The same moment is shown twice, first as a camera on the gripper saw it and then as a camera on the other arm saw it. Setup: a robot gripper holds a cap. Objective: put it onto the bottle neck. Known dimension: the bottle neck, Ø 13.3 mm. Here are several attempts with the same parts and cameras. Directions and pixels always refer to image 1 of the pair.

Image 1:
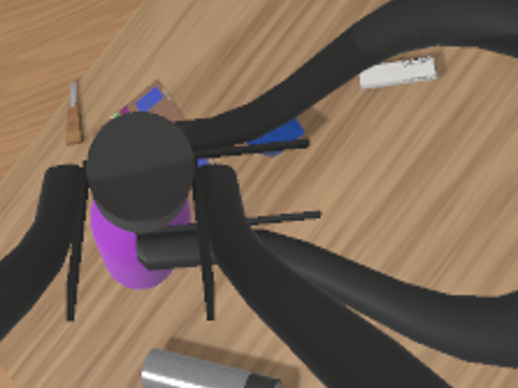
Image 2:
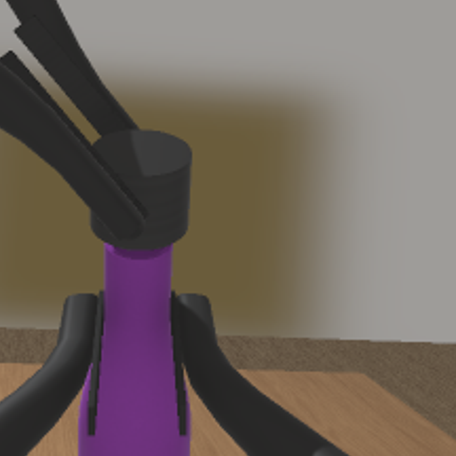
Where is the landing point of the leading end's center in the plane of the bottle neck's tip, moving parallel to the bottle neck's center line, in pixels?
(140, 184)
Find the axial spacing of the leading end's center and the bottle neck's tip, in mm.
3.9 mm

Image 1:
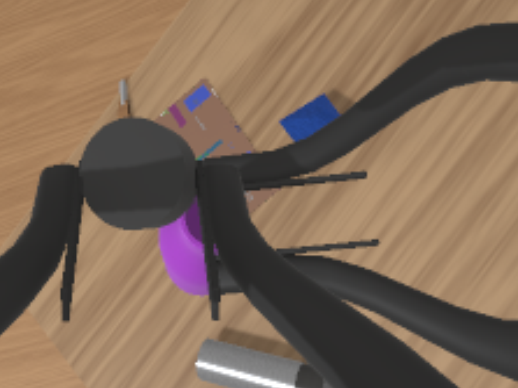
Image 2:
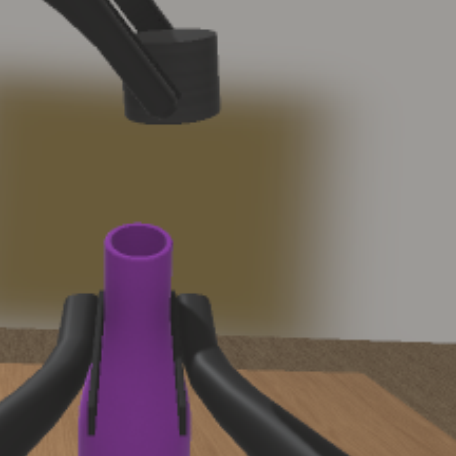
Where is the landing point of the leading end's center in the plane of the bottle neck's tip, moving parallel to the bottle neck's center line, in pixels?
(153, 191)
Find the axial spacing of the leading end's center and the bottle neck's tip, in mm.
22.1 mm

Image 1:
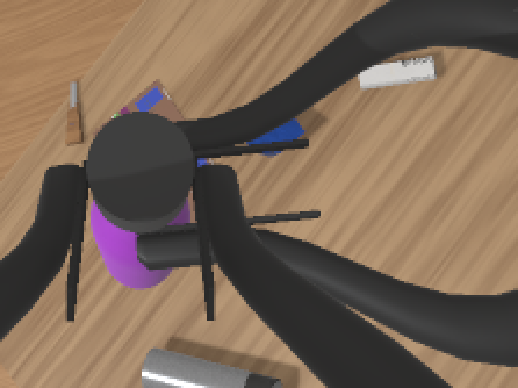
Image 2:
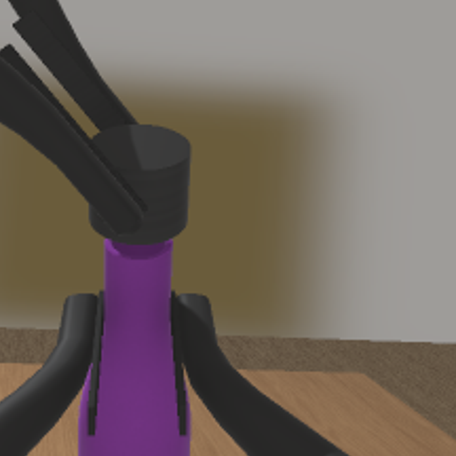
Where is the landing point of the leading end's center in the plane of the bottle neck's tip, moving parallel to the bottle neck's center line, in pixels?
(140, 185)
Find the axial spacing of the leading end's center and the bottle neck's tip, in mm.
5.0 mm

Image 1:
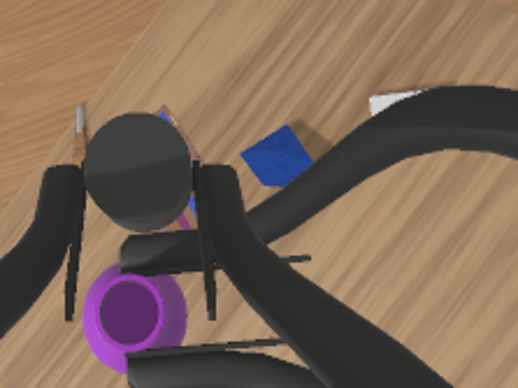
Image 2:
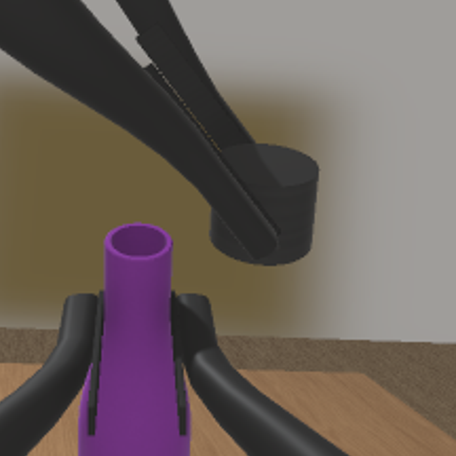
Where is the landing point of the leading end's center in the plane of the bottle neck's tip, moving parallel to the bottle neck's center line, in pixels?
(144, 182)
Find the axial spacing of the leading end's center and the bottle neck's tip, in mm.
3.7 mm
